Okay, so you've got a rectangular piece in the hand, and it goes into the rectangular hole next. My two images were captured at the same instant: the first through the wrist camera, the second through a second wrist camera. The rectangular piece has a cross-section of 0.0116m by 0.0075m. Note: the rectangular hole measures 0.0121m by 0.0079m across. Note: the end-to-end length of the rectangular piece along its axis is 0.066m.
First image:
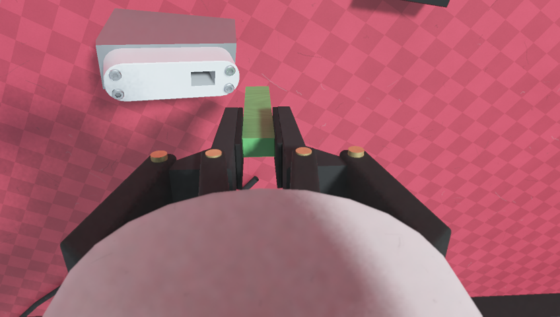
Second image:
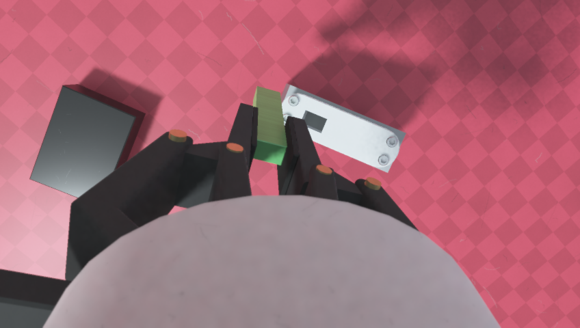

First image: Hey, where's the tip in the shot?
(257, 93)

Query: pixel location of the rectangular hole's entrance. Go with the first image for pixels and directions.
(203, 78)

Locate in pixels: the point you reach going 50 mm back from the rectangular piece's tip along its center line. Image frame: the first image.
(258, 131)

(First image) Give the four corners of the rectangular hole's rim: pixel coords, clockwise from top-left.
(190, 71), (215, 71), (214, 85), (191, 86)

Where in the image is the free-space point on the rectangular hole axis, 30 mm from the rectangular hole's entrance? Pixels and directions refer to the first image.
(215, 111)

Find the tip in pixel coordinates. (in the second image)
(266, 96)

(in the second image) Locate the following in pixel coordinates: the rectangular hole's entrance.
(313, 121)

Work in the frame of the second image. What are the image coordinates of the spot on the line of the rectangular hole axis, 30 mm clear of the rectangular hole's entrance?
(308, 123)

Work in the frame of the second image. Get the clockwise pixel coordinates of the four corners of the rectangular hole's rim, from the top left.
(305, 109), (327, 119), (321, 133), (299, 124)

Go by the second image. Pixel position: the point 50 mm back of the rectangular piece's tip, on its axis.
(267, 135)

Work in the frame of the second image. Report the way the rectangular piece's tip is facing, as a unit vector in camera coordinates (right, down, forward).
[-0.06, -0.45, 0.89]

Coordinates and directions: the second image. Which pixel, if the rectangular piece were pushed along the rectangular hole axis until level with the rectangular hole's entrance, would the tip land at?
(270, 96)

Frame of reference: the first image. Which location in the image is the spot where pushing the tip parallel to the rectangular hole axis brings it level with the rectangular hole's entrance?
(251, 82)

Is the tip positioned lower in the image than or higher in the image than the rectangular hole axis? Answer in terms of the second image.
Higher

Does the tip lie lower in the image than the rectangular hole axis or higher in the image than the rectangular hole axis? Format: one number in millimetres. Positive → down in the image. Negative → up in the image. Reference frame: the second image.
-12.7

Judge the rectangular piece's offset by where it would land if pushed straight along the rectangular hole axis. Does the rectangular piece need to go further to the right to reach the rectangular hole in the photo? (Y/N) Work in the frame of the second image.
Y

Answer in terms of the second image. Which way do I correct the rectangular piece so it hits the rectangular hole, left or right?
right

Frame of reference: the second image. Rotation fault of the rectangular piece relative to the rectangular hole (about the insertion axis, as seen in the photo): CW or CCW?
CCW

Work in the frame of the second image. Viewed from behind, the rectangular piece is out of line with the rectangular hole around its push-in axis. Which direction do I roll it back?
Clockwise

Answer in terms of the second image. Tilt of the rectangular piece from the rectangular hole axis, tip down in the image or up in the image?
Up

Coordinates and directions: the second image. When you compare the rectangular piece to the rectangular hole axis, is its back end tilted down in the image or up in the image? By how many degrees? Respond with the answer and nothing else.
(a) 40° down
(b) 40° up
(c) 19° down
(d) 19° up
c

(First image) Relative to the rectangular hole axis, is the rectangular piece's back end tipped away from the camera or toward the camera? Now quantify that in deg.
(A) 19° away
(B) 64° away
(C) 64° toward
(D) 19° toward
D

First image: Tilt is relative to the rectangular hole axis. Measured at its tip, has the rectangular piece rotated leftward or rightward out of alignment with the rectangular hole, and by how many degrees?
Rightward, 10°

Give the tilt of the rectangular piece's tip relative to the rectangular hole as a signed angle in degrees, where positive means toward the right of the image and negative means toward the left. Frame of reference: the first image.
+10°
